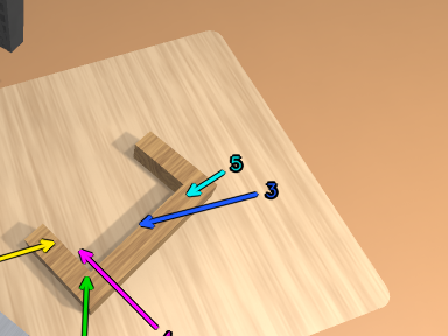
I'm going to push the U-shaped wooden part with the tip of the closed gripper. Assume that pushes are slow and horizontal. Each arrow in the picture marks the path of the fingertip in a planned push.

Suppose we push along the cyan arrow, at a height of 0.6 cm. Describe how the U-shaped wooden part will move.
It slides along with almost no turn.
